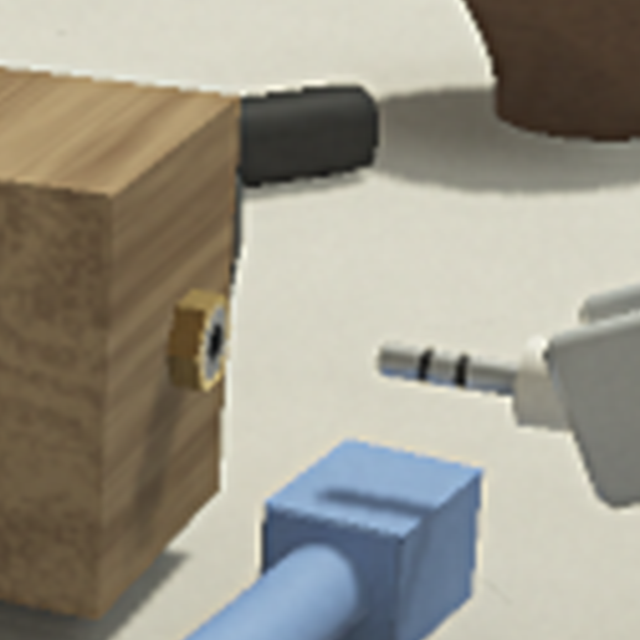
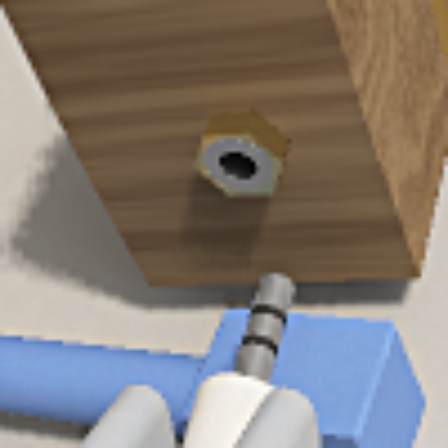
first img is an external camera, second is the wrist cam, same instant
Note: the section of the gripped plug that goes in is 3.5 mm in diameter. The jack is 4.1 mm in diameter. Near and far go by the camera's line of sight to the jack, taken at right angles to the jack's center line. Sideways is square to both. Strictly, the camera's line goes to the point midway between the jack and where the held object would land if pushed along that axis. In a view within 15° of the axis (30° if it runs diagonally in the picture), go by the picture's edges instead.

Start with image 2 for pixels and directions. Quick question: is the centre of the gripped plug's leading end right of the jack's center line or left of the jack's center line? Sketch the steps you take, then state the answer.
Tip at [278, 281], jack at [238, 165]
Gap along the axis ≈ 14.2 mm
Pushed straight in, it lands at [311, 174]
Its miss has a component of 71.9 px right
Scale that way ≈ 9.59 px/mm
Offset = 71.9 / 9.59 = 7.5 mm
Answer: right
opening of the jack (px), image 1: [214, 343]
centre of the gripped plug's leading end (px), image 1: [380, 358]
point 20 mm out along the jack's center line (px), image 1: [418, 376]
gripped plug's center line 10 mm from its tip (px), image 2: [254, 366]
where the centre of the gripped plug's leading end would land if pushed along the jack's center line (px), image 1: [239, 335]
